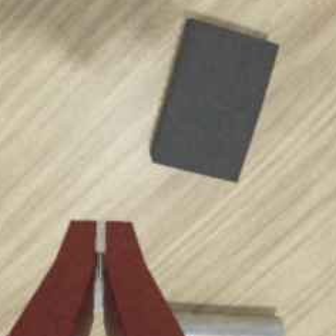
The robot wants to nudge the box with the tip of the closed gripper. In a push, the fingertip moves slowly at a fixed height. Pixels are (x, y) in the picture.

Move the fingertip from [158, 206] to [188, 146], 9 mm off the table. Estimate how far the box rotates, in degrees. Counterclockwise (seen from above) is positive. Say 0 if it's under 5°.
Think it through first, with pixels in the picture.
In the picture, it goes mostly up.
The center of mass is at [213, 100].
The push's line passes through the center of mass.
Pushing up, through the center of mass, slides it with almost no turn.
Answer: 0
